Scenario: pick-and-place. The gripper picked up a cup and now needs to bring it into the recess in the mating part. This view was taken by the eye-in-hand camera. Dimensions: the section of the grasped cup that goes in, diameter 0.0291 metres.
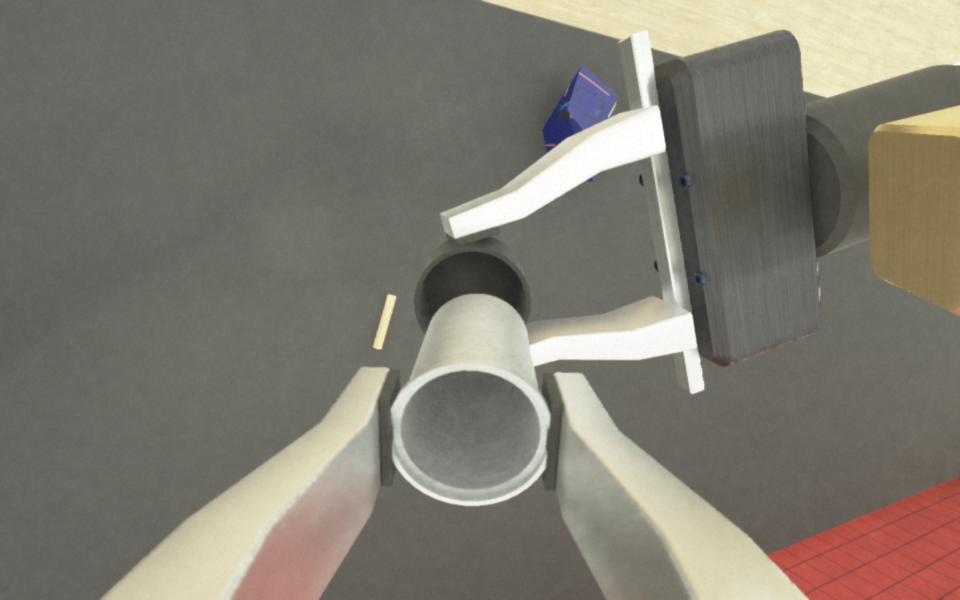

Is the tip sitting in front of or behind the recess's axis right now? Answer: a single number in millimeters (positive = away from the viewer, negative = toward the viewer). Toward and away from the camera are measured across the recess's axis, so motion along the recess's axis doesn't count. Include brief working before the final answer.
Tip at x=477, y=341, recess at x=472, y=304
Gap along the axis ≈ 15.9 mm
Pushed straight in, it lands at x=477, y=322
Its miss has a component of 18.1 px away from the viewer
Scale that way ≈ 3.0 px/mm
Offset = 18.1 / 3.0 = 6.0 mm
Final answer: 6.0
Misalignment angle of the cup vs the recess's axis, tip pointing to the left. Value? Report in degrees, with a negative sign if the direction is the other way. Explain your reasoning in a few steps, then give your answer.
Tip at x=477, y=341
30 mm back along its center line: x=473, y=395
If it were straight, that would be at x=476, y=389
The difference has a component of 3.6 px to the left
At about 4.3 px/mm, that's 3.6 / 4.3 = 0.8 mm
Its tail end leans asin(0.8 / 30) = 2° that way, so its tip points to the right
Final answer: -2
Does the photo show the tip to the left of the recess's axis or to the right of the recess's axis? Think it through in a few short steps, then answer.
Tip at x=477, y=341, recess at x=472, y=304
Gap along the axis ≈ 15.9 mm
Pushed straight in, it lands at x=477, y=322
Its miss has a component of 5.2 px to the right
Scale that way ≈ 3.17 px/mm
Offset = 5.2 / 3.17 = 1.6 mm
Final answer: right
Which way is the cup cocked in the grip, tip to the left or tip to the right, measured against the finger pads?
right
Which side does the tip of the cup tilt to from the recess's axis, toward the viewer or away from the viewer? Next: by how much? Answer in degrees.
3 degrees toward
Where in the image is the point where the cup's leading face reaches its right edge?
x=527, y=342
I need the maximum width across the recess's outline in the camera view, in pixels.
107
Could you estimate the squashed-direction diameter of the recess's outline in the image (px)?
102
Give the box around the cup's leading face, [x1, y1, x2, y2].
[427, 294, 527, 385]
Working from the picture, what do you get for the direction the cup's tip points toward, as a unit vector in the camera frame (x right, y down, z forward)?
[0.03, -0.35, 0.94]
